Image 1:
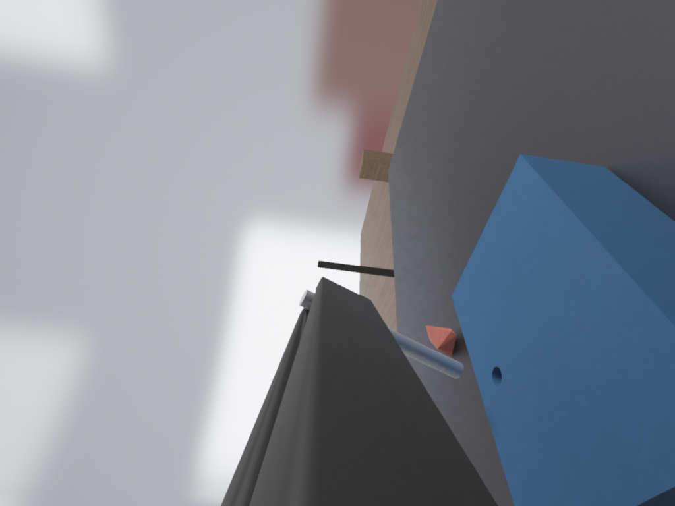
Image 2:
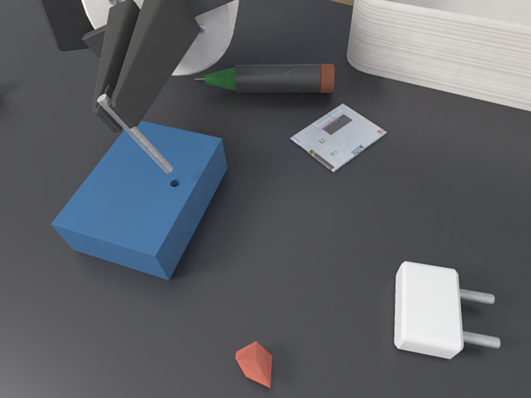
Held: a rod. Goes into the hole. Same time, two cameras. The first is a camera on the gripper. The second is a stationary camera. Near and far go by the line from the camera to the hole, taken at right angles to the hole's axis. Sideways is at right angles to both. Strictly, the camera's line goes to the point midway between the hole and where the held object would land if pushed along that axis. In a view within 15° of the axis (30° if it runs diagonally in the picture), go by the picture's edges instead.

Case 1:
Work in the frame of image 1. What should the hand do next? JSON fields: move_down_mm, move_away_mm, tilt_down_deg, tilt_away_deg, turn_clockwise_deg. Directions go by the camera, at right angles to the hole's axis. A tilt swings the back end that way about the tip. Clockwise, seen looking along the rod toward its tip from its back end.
{"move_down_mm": 0.3, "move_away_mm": 0.0, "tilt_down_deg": 16, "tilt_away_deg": 13, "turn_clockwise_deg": 0}
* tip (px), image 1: [458, 370]
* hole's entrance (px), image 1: [496, 376]
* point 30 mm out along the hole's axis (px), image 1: [386, 363]
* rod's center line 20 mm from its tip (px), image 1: [394, 340]
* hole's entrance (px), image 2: [175, 183]
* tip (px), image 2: [169, 169]
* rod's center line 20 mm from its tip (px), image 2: [143, 142]
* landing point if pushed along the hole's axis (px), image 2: [174, 183]
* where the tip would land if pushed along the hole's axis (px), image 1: [496, 375]
